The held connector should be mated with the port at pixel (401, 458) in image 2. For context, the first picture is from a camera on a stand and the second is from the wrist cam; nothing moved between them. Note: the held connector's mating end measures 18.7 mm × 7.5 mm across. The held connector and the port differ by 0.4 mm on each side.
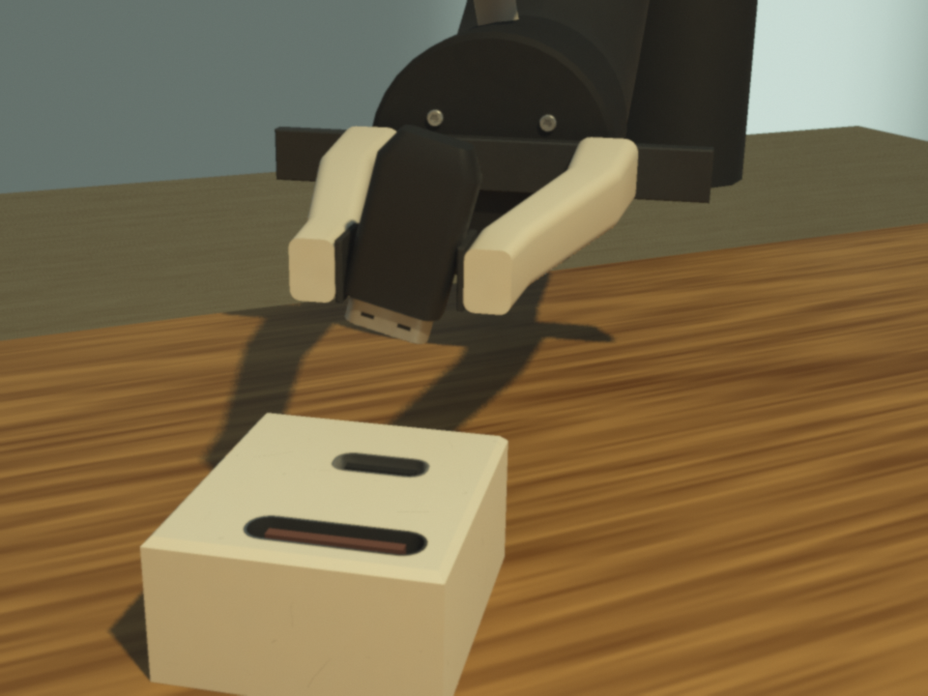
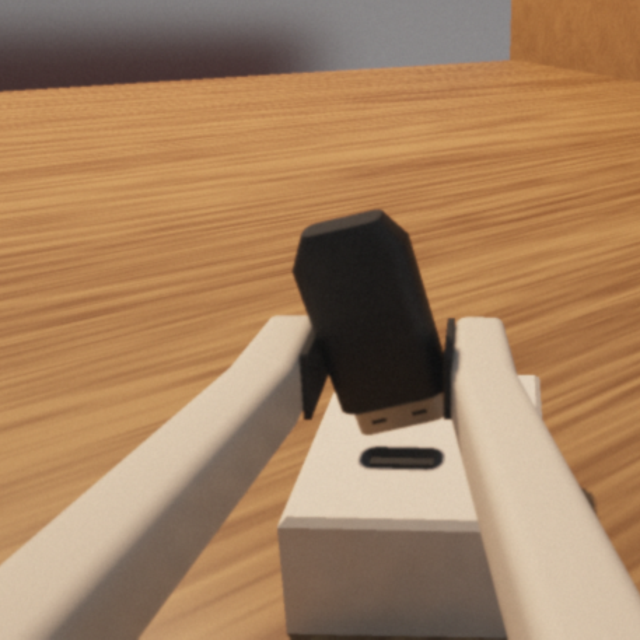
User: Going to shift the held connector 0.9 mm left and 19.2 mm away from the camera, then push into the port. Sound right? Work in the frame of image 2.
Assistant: No. Tilt the held connector's back end 14° right, pivoting on its bottom. Then make that move, and slide it straight in.
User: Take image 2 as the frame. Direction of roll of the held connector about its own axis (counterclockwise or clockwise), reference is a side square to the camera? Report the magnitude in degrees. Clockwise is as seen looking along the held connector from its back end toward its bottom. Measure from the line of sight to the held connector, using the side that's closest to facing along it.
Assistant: 15° clockwise
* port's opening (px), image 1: (380, 464)
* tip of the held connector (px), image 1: (386, 328)
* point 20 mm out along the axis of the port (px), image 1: (380, 375)
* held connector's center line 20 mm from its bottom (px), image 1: (409, 243)
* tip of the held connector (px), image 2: (405, 418)
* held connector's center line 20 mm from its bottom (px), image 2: (377, 332)
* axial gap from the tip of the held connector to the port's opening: 23.4 mm
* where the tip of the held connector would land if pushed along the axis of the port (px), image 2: (407, 513)
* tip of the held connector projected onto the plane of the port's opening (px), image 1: (386, 428)
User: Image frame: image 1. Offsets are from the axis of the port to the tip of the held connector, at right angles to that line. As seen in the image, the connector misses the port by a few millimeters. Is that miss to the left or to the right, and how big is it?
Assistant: To the right, 1.4 mm
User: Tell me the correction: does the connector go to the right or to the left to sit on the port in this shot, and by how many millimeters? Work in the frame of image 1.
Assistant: To the left, 1.4 millimeters
